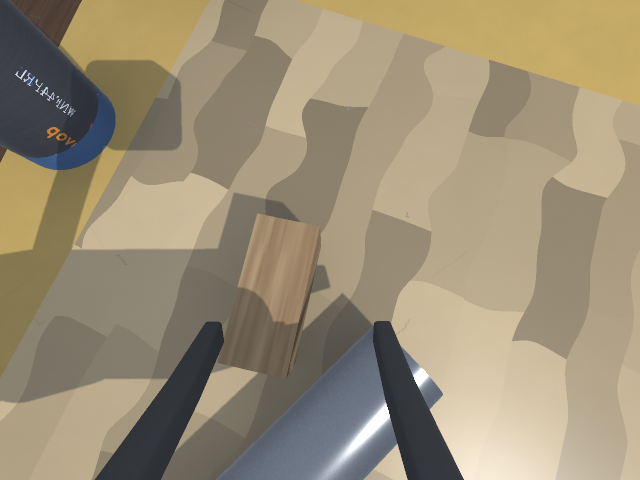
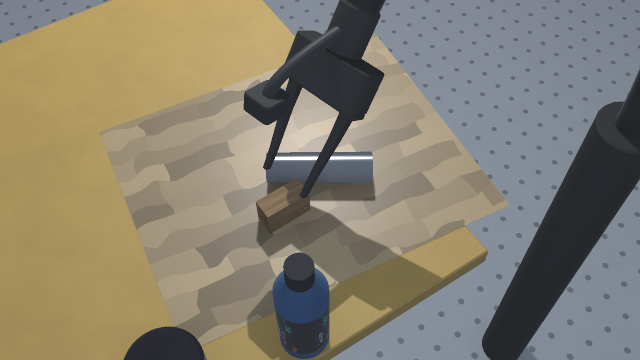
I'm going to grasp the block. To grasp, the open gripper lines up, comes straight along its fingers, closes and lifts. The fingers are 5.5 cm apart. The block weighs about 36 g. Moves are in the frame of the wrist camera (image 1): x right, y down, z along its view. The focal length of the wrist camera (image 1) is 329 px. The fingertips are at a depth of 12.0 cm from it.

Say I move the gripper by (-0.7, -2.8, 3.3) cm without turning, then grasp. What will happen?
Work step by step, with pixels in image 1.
Open fingertips: (229, 253) and (347, 252)
Their height above the table: 1.7 cm
Way in: clear.
The fingers overlap it by 3.0 cm from their tips.
Width at the pads: 3.0 cm
Once gripped, the pads press on it head-on.
Weight: about 36 g
Center of mass: (277, 294)
The pads can hold that.
Answer: It's held firmly, and lifts cleanly.

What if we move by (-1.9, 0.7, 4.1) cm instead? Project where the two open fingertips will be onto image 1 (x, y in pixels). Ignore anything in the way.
(208, 324) and (321, 324)

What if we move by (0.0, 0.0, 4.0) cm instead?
(247, 309) and (359, 309)

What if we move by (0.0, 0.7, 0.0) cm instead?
(223, 353) and (373, 353)
